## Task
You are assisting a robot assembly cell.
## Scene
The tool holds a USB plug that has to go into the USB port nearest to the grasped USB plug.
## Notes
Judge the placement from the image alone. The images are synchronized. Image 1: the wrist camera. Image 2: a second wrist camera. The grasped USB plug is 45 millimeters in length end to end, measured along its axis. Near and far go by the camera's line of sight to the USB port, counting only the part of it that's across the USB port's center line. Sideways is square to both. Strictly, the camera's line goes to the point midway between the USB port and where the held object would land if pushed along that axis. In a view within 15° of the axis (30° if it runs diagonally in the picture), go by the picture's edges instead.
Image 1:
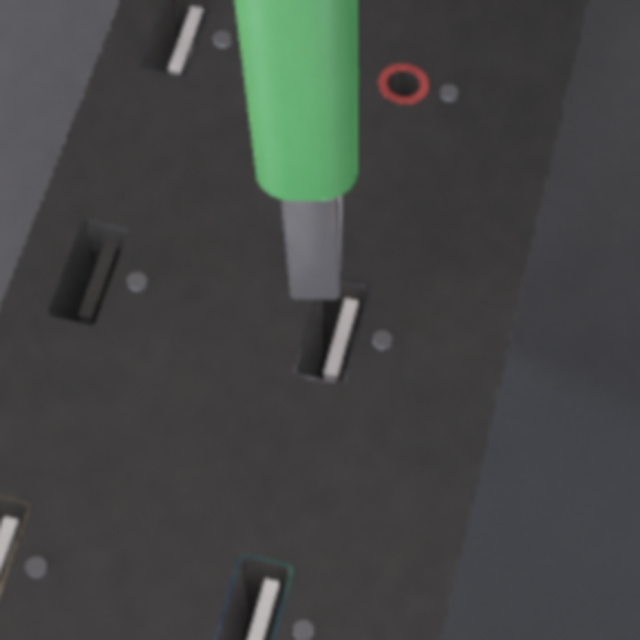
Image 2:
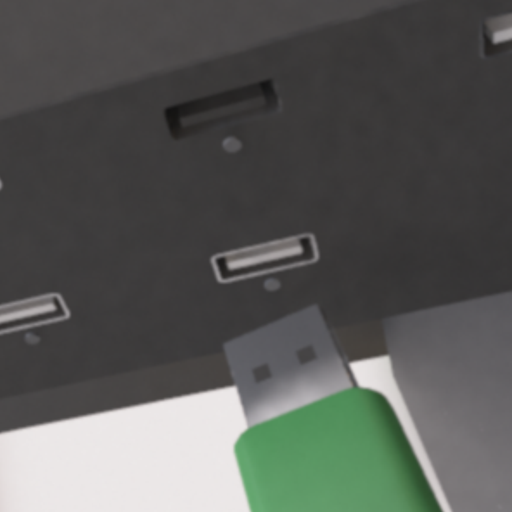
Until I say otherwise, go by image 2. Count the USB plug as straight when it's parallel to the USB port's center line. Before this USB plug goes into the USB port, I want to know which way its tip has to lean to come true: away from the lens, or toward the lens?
Toward the lens
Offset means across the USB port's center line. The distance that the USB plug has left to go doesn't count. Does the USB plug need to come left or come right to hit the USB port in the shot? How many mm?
Right, 1.3 mm
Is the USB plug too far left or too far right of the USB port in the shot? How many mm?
Left, 1.3 mm
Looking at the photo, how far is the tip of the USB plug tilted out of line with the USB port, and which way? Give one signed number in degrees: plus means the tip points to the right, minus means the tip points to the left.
-3°
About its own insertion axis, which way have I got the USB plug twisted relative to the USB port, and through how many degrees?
Counterclockwise, through 13 degrees.
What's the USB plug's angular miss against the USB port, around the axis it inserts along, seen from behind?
13 degrees counterclockwise
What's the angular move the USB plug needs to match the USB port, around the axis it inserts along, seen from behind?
13 degrees clockwise
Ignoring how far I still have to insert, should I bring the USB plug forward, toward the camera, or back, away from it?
I should bring it back.
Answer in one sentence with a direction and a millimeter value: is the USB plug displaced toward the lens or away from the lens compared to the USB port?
It is displaced 1.5 mm toward the lens.
